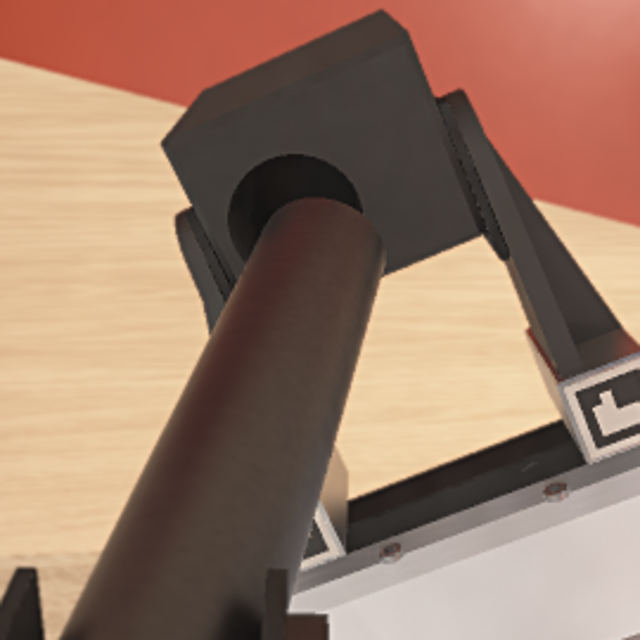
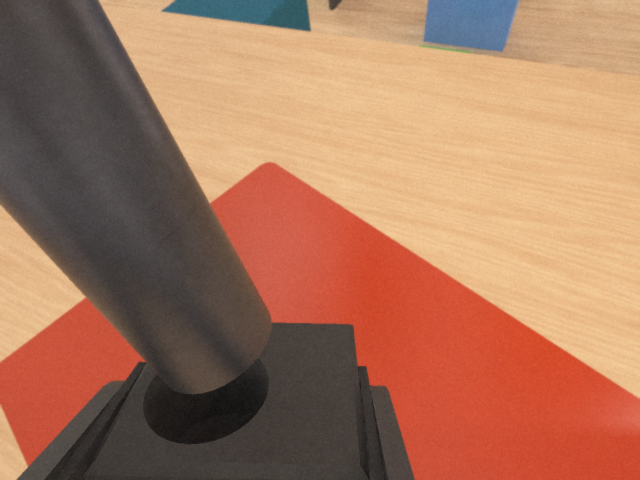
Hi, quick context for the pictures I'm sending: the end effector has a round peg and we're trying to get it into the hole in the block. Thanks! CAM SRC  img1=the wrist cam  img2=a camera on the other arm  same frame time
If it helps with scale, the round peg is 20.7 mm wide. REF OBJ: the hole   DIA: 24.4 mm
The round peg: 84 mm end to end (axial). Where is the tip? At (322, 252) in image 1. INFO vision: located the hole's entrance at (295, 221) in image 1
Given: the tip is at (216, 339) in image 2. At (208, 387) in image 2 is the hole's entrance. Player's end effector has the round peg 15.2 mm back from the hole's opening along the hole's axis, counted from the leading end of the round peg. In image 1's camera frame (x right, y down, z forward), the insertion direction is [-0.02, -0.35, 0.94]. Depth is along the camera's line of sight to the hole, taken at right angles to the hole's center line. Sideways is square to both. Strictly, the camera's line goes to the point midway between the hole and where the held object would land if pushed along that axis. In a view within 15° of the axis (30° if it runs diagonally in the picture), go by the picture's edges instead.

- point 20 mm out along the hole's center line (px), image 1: (293, 257)
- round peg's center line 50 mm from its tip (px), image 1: (234, 481)
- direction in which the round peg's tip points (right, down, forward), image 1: [0.20, -0.58, 0.79]
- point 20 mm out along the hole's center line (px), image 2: (195, 307)
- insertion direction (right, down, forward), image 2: [-0.02, 0.89, 0.45]
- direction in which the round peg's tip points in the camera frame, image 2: [0.29, 0.78, 0.56]
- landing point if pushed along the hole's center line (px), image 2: (224, 399)
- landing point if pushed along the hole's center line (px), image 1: (322, 225)
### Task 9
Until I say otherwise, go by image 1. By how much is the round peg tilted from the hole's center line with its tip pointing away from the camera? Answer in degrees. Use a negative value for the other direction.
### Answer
-16
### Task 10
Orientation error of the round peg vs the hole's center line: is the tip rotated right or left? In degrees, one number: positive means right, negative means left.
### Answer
12
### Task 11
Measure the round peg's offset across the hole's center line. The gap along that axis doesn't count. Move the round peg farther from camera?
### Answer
No
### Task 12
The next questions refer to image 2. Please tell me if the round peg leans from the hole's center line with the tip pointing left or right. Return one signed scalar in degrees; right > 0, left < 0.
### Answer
20
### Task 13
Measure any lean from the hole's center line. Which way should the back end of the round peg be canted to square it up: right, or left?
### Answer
It should be canted right.
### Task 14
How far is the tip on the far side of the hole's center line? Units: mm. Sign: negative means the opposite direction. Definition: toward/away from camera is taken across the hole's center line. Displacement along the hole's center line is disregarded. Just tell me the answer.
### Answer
-4
